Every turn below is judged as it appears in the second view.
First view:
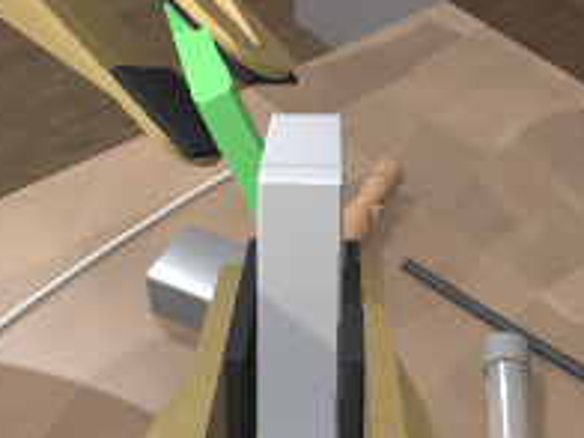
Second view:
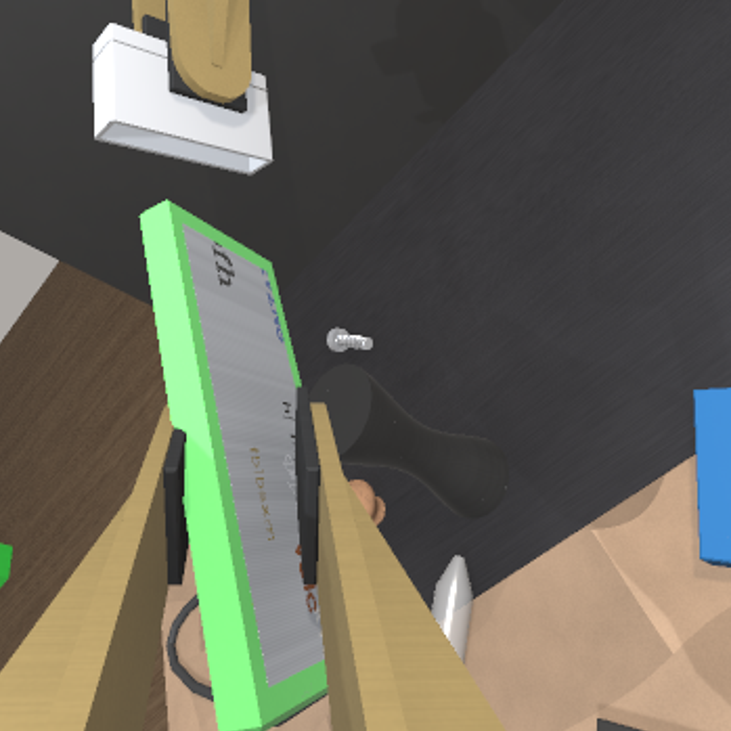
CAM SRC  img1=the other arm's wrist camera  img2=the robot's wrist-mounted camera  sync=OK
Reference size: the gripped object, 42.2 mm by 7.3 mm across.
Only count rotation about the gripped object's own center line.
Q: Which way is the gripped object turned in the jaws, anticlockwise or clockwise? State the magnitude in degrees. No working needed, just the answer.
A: Anticlockwise, 31 degrees
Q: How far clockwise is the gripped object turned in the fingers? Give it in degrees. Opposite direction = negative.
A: -31
